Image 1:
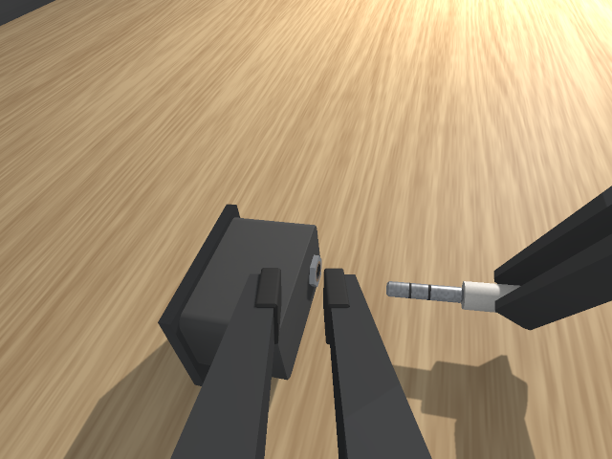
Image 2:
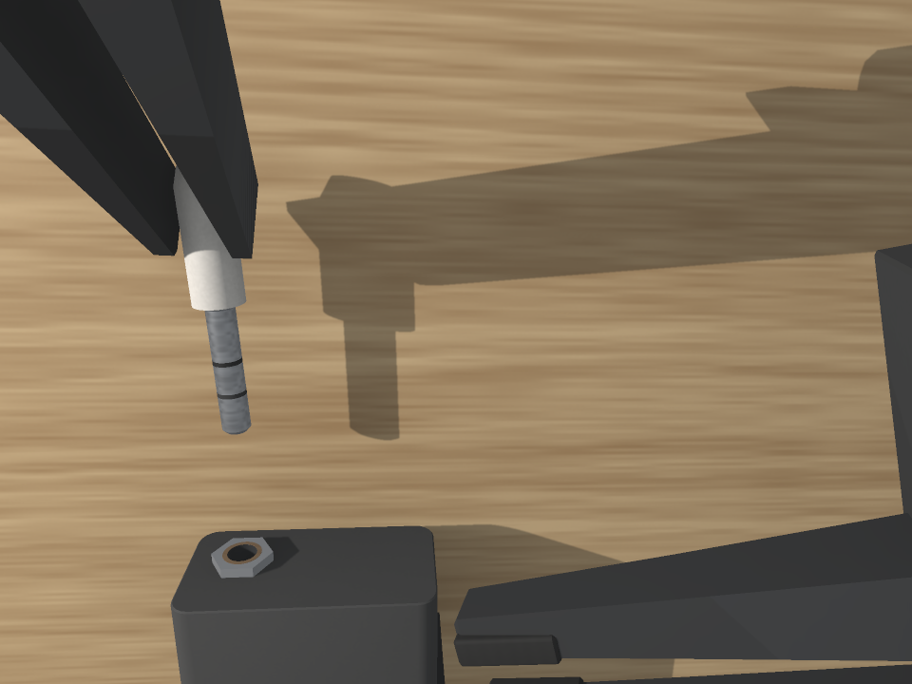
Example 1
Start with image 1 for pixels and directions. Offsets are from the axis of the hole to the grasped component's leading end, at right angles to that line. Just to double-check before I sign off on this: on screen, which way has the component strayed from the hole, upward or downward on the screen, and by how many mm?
Downward, 4 mm

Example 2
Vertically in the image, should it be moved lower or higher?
Higher

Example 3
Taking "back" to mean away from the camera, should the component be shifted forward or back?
forward

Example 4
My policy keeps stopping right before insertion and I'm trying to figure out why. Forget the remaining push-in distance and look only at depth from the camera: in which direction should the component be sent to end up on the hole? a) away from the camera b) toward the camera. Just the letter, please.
b

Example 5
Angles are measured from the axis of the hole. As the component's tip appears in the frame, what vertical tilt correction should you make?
Tip tilted up

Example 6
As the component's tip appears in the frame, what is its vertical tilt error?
Tip tilted down
